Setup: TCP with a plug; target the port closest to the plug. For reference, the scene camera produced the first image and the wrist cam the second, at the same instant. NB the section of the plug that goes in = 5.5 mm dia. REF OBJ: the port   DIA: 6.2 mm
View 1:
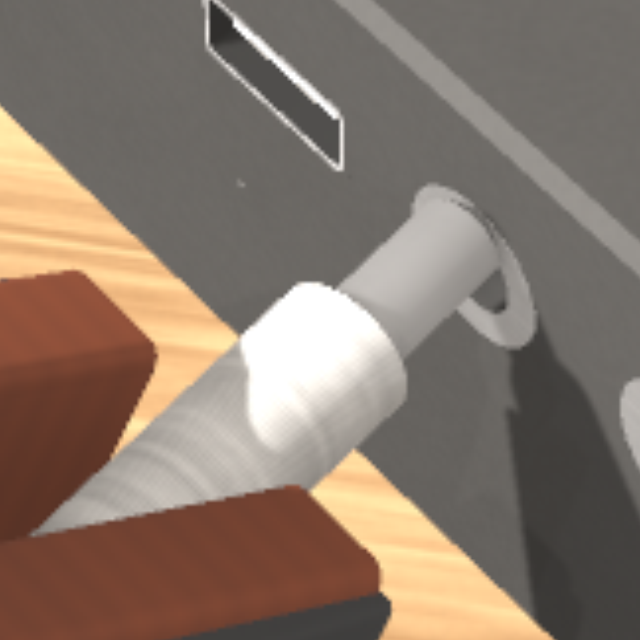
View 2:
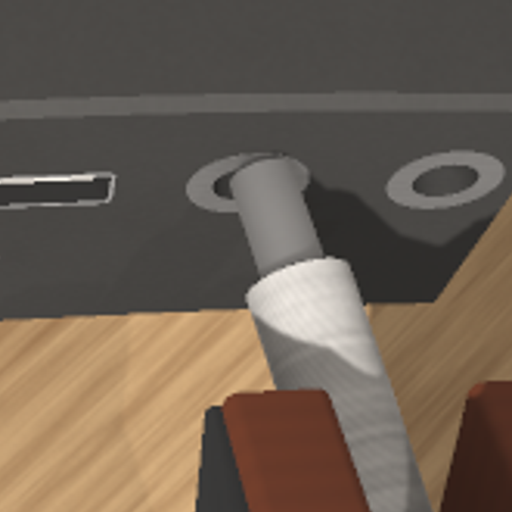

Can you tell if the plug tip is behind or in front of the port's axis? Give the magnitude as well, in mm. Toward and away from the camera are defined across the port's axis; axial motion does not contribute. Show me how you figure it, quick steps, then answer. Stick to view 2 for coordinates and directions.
View 2: tip at (257, 167), port at (247, 183)
View 1: tip at (469, 228), port at (474, 266)
Let g be the gap along the axis, d the offset away from view 2's camera, and s the offset to the right in view 2
s ≈ 1.0 mm
In view 2 it looks -1.3 mm out along the axis: 0.89 g + 0.46 d = -1.3
In view 1 it looks -1.9 mm across the axis (down is positive): 0.71 d + 0.71 s = -1.9
Solving: g = 0.4 mm, d = -3.7 mm
=> in front, 3.7 mm

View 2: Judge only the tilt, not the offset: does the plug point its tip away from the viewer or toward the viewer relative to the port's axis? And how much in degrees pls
toward, 3°

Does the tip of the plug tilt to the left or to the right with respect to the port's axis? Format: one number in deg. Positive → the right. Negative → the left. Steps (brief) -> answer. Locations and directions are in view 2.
Tip at (257, 167)
20 mm back along its center line: (332, 384)
If it were straight, that would be at (289, 390)
The difference has a component of 43.2 px to the right
At about 12.49 px/mm, that's 43.2 / 12.49 = 3.5 mm
Its tail end leans asin(3.5 / 20) = 10° that way, so its tip points to the left
=> -10

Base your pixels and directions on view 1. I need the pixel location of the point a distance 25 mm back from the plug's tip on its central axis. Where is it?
(183, 502)

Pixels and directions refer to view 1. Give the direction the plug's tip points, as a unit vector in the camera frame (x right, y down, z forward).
[0.62, -0.56, 0.55]

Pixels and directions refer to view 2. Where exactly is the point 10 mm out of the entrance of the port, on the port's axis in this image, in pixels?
(263, 289)

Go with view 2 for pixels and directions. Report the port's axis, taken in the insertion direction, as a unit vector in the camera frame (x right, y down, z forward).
[-0.07, -0.96, 0.27]

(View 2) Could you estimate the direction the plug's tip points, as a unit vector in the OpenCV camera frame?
[-0.25, -0.93, 0.26]

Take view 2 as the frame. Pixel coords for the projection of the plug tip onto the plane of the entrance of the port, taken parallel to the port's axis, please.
(256, 162)

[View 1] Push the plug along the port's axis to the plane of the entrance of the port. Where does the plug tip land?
(476, 224)
